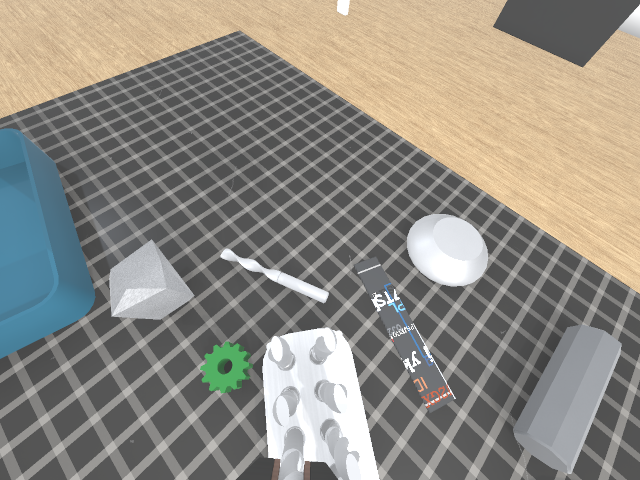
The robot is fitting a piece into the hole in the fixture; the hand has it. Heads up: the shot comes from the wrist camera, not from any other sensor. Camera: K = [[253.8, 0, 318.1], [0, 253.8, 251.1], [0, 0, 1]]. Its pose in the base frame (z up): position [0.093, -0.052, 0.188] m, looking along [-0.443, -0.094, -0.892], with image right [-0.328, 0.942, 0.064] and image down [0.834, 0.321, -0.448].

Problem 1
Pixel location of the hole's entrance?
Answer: [294, 439]

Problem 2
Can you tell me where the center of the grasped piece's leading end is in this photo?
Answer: [294, 437]

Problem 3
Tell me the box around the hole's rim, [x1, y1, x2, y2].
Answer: [285, 427, 304, 450]

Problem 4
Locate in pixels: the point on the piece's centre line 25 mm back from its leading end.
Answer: [293, 451]

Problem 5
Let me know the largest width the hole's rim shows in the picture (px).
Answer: 23

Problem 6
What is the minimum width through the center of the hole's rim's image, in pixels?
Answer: 19

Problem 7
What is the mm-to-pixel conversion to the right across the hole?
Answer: 1.9

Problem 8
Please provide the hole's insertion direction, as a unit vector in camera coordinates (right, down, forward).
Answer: [-0.06, 0.45, 0.89]

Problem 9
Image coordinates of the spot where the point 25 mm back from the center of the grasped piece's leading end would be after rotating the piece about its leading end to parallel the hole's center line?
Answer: [293, 449]

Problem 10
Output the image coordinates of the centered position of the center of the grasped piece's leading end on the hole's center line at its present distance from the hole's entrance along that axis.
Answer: [294, 439]

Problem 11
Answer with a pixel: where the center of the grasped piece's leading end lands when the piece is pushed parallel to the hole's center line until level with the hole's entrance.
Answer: [294, 437]

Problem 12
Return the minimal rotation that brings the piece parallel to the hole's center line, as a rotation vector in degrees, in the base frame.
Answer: [1, -2, 0]

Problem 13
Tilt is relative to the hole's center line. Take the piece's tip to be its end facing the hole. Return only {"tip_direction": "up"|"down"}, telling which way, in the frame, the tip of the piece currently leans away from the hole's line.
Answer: {"tip_direction": "up"}

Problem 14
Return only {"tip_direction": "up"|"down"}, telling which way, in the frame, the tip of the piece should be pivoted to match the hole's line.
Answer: {"tip_direction": "down"}

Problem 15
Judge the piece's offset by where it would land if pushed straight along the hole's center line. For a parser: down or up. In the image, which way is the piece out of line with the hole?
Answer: up

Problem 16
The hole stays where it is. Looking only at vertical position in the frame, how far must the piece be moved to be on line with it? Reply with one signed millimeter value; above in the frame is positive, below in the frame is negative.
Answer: -1 mm

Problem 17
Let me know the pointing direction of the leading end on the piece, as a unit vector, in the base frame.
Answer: [-0.03, -0.01, -1.00]

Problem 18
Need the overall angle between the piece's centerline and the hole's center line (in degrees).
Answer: 2
